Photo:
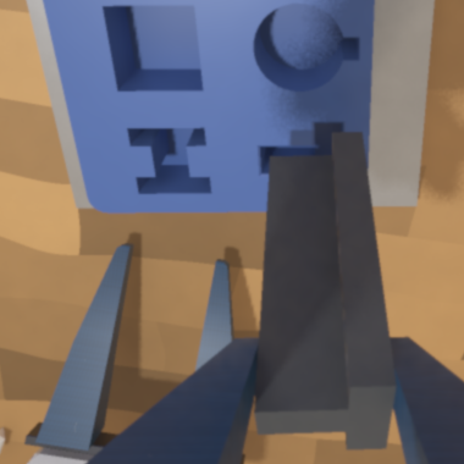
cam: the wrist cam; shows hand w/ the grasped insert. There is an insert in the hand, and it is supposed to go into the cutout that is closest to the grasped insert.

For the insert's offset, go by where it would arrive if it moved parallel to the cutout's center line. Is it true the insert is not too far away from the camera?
Yes
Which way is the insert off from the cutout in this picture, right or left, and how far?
Right, 6 mm
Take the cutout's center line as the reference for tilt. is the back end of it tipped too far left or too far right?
right
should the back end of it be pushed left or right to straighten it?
left
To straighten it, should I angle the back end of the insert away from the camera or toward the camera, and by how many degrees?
Toward the camera, 12 degrees
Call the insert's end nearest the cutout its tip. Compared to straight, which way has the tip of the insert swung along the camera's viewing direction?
Toward the camera
